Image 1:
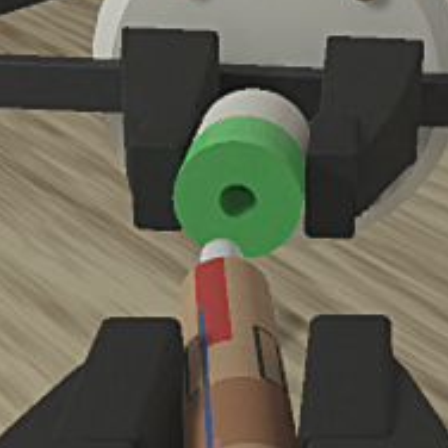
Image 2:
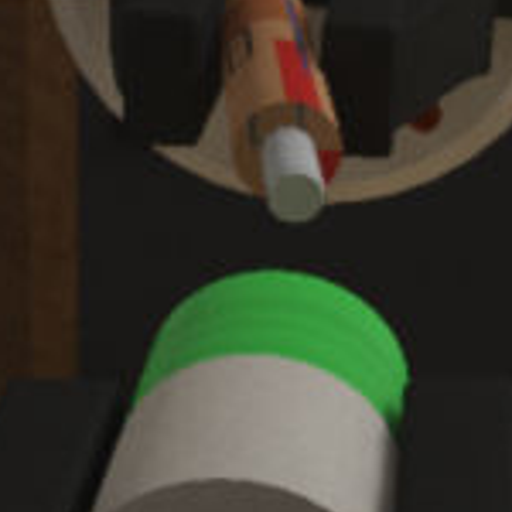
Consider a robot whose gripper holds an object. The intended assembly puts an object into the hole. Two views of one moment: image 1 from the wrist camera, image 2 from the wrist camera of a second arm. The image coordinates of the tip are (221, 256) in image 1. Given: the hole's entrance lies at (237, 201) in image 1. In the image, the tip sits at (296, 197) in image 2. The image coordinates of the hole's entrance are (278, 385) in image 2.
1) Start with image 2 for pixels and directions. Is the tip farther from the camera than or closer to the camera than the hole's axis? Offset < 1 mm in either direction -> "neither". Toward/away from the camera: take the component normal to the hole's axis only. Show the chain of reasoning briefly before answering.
Image 2: tip at (296, 197), hole at (278, 385)
Image 1: tip at (221, 256), hole at (237, 201)
Let g be the gap along the axis, d the offset away from image 2's camera, and s the offset to the right in image 2
s ≈ -1.8 mm
In image 2 it looks 16.1 mm out along the axis: 0.55 g - 0.83 d - 0.01 s = 16.1
In image 1 it looks 7.0 mm out along the axis: 0.42 g + 0.79 d + 0.45 s = 7.0
Solving: g = 24.5 mm, d = -3.1 mm
Answer: Closer
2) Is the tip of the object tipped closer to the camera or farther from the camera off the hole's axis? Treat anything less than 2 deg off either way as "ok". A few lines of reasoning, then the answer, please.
Tip at (296, 197)
30 mm back along its center line: (272, 77)
If it were straight, that would be at (325, 75)
The difference has a component of 12.2 px farther from the camera
At about 8.83 px/mm, that's 12.2 / 8.83 = 1.4 mm
Its back end leans asin(1.4 / 30) = 3° that way, so its tip points closer to the camera
Answer: Closer
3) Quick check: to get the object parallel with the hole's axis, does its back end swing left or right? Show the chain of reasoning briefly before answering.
Tip at (296, 197)
30 mm back along its center line: (272, 77)
If it were straight, that would be at (325, 75)
The difference has a component of 51.2 px left
At about 9.55 px/mm, that's 51.2 / 9.55 = 5.4 mm
Its back end leans asin(5.4 / 30) = 10° that way, so its tip points right
Answer: Right
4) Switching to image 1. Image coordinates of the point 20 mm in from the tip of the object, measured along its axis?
(230, 342)
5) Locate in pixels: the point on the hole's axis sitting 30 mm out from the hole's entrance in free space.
(206, 303)
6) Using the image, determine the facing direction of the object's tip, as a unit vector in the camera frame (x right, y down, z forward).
[-0.15, -0.40, 0.90]
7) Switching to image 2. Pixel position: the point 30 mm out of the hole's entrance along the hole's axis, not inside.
(315, 205)
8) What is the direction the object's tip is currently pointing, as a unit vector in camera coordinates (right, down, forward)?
[0.17, 0.41, -0.90]
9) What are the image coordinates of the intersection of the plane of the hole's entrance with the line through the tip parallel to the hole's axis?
(261, 344)
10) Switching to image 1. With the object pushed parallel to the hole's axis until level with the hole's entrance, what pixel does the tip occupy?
(244, 179)
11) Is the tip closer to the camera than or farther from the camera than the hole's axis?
Closer
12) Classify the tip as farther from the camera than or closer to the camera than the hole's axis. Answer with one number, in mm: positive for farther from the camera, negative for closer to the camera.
-3.6
